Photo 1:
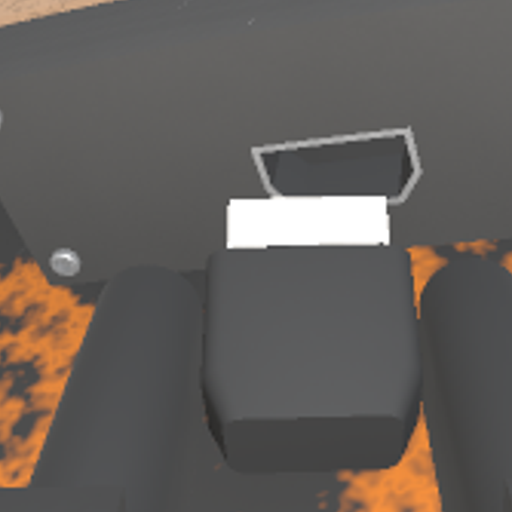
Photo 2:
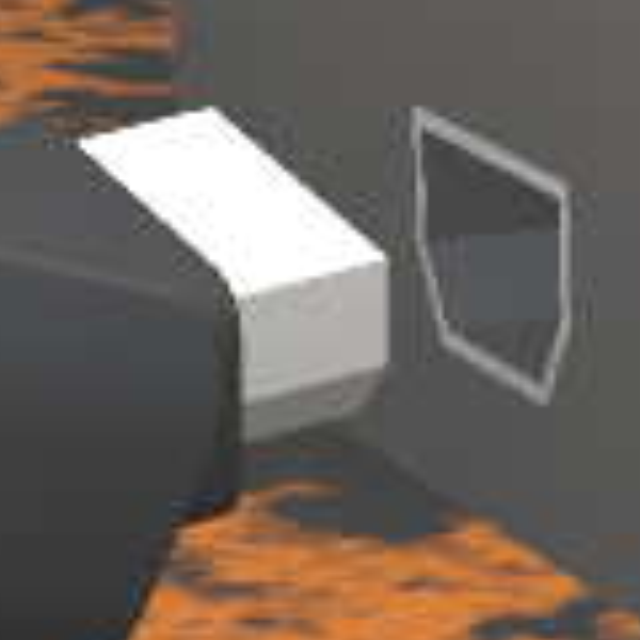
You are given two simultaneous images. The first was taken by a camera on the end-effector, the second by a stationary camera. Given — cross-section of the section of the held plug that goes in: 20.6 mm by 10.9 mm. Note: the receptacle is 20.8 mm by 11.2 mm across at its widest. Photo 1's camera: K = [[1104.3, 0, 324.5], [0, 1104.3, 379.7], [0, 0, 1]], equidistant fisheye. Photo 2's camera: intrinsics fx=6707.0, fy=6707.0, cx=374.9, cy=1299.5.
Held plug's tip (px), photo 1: [308, 224]
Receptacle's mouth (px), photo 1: [340, 173]
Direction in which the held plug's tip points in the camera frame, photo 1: [-0.03, -0.81, 0.58]
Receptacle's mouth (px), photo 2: [491, 259]
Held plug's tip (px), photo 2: [302, 268]
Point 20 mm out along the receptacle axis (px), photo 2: [153, 299]
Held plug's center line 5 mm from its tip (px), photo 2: [223, 289]
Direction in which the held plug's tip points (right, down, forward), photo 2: [0.88, -0.29, 0.39]
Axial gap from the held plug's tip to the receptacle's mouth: 10.0 mm
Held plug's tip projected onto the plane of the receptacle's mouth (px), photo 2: [468, 249]
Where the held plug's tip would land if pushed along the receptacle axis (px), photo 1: [316, 177]
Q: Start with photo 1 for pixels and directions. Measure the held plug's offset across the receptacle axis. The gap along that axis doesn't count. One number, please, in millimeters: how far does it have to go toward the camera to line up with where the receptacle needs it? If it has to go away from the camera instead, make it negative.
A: +1.4 mm
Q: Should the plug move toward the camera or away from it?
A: toward
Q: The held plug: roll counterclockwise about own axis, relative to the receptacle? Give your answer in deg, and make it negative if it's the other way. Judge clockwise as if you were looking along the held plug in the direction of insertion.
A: -14
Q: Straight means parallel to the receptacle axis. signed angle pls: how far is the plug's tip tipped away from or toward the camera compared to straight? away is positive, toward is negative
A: -3°
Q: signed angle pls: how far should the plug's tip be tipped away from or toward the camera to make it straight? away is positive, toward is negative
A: +3°
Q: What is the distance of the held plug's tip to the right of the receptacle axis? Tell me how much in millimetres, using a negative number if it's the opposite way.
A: -3.2
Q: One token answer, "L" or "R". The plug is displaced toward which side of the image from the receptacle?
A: L
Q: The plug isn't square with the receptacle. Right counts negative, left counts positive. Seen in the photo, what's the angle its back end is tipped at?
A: -8°
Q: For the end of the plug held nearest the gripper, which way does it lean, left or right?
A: right
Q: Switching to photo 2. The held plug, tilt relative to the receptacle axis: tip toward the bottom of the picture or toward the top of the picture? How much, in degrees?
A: 7° up
